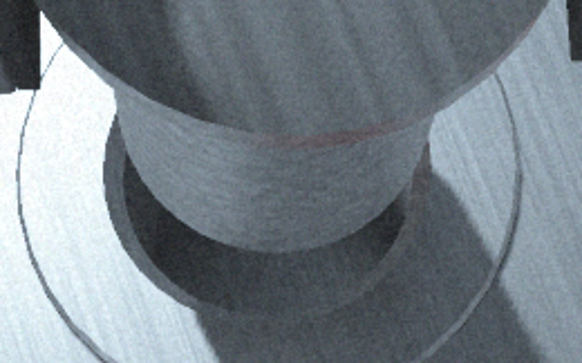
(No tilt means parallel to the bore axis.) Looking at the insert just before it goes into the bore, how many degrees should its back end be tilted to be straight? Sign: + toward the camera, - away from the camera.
-7°

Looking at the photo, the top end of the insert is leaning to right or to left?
right

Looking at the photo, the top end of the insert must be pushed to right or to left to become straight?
left

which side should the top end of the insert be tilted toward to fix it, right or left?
left

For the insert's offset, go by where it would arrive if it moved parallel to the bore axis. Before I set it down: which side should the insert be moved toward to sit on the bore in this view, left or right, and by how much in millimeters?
Left, 1.1 millimeters

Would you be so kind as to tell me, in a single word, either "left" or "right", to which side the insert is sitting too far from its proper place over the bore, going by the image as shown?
right
